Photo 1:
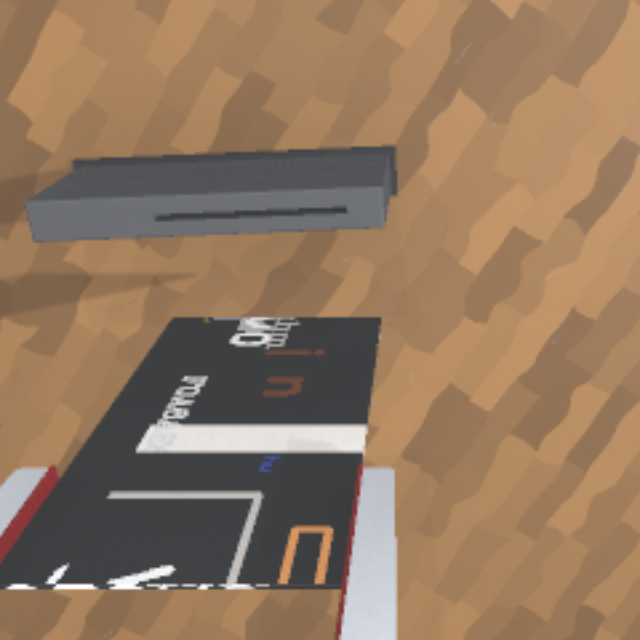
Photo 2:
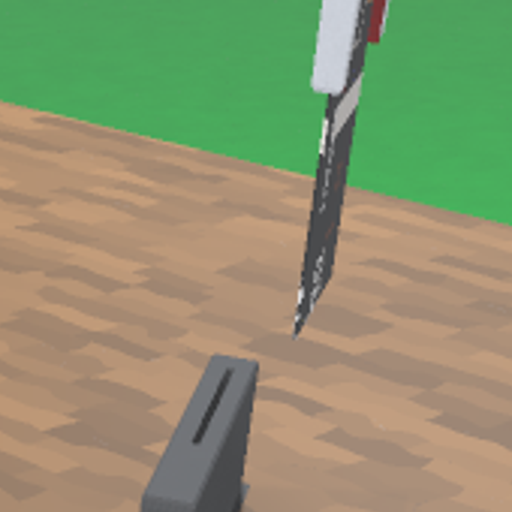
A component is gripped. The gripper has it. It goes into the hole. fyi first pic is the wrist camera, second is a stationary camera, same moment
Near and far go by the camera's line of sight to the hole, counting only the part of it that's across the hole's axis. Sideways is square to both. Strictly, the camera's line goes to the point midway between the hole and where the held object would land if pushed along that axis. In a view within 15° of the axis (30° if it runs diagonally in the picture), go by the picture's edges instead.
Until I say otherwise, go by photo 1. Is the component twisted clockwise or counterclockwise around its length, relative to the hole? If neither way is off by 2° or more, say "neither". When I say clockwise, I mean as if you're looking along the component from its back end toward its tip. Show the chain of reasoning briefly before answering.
Across its tip, its midline runs from [178, 318] to [376, 319]
Matched to the hole, that would run from [178, 322] to [376, 315]
So it's rolled about 3° clockwise
Answer: Clockwise
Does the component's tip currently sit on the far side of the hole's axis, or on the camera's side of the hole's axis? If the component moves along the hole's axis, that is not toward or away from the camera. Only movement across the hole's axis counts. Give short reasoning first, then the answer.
Photo 1: tip at [277, 319], hole at [250, 214]
Photo 2: tip at [312, 306], hole at [213, 404]
Let g be the gap along the axis, d the offset away from photo 1's camera, and s the offset to the right in photo 1
s ≈ 19.6 mm
In photo 1 it looks 18.8 mm out along the axis: 0.4 g + 0.91 d - 0.1 s = 18.8
In photo 2 it looks 27.6 mm out along the axis: 0.93 g - 0.22 d + 0.28 s = 27.6
Solving: g = 26.4 mm, d = 11.2 mm
Answer: Far side
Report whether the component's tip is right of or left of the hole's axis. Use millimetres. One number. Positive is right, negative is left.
19.6
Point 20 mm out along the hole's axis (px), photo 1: [232, 240]
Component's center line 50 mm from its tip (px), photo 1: [227, 439]
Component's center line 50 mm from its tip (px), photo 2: [341, 113]
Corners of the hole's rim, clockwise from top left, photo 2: [226, 368], [234, 370], [199, 444], [191, 442]
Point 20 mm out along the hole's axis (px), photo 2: [224, 329]
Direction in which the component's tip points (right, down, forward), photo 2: [-0.10, 0.94, 0.32]
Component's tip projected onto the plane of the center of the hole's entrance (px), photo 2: [298, 404]
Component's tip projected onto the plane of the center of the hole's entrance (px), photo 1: [295, 276]
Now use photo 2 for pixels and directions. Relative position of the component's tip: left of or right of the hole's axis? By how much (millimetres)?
Right, 20.8 mm
